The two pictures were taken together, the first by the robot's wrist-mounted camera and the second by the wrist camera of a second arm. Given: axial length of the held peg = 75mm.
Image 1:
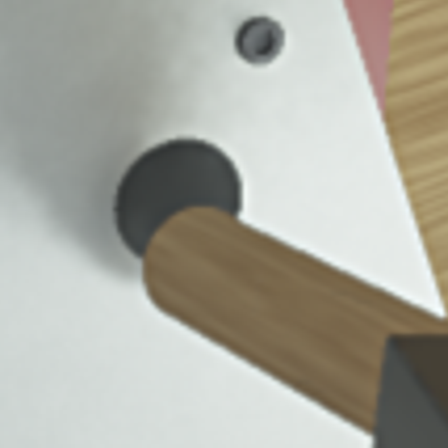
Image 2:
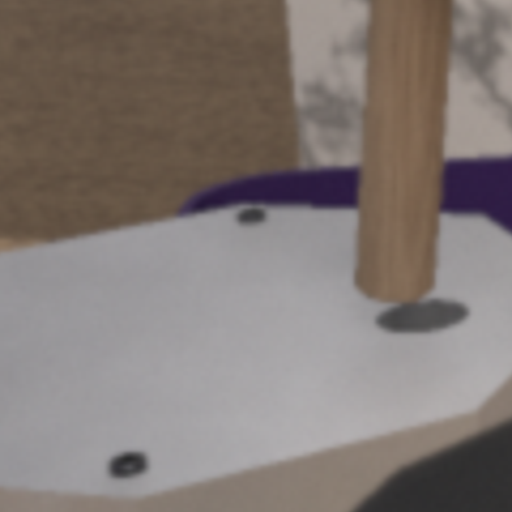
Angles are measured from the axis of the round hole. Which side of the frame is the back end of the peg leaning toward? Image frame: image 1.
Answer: Right
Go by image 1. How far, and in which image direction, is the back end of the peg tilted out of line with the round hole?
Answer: 11° to the right
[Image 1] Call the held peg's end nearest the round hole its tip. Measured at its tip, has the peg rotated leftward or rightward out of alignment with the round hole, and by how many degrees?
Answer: Leftward, 11°
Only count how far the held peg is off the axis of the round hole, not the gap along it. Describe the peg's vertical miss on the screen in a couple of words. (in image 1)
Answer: Too far down
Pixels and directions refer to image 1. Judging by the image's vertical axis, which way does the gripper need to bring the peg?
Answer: Up
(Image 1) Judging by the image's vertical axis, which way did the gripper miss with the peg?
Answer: Down
